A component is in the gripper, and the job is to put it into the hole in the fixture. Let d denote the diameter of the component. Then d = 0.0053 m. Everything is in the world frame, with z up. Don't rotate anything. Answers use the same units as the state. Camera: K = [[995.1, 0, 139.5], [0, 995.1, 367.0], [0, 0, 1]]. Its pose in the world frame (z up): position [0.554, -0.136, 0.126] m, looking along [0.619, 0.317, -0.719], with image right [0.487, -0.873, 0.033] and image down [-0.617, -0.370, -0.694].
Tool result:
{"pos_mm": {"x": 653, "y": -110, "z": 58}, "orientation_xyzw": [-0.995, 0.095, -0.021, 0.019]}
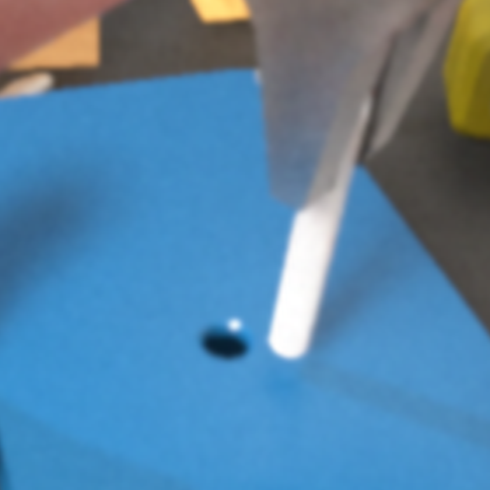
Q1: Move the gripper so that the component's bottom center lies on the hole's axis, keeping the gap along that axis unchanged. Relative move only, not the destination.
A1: {"x": 0, "y": 10, "z": 0}
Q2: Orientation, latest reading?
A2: [-0.995, 0.095, -0.021, 0.019]
